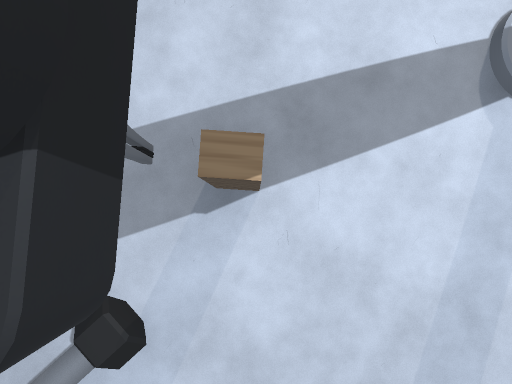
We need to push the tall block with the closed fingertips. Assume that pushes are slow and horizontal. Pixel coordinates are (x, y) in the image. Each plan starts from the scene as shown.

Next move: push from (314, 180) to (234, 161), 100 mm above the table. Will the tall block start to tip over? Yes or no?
Yes

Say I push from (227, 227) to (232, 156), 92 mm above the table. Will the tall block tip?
Yes.
